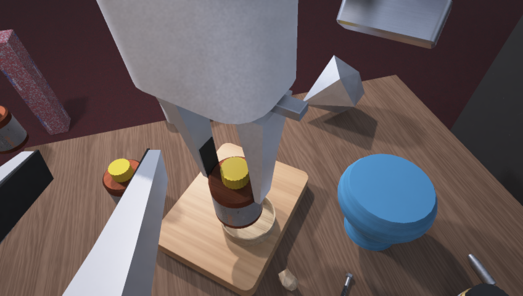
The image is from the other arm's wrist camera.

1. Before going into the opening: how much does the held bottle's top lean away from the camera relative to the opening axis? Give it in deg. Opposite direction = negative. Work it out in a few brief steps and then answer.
If it were straight, the held bottle would be seen about 31° from end-on
It's seen about 27° from end-on
Its top leans 31 - 27 = 4° closer to the camera, so its leading end points farther from the camera
Answer: -4

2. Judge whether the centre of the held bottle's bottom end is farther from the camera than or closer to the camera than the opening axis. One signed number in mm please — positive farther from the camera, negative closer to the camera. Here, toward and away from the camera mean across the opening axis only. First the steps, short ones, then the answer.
Leading end at (239, 207), opening at (247, 213)
Gap along the axis ≈ 28.7 mm
Pushed straight in, it lands at (241, 222)
Its miss has a component of 8.3 px closer to the camera
Scale that way ≈ 0.94 px/mm
Offset = 8.3 / 0.94 = 8.8 mm
Answer: -8.8

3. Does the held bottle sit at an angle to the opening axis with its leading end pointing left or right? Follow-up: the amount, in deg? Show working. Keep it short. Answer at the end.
Leading end at (239, 207)
50 mm back along its center line: (235, 176)
If it were straight, that would be at (234, 173)
The difference has a component of 0.6 px right
At about 1.33 px/mm, that's 0.6 / 1.33 = 0.5 mm
Its top leans asin(0.5 / 50) = 1° that way, so its leading end points left
Answer: 1° left
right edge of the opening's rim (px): (273, 210)
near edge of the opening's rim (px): (250, 238)
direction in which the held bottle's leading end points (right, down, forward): [0.00, 0.61, 0.79]
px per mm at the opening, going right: 1.0
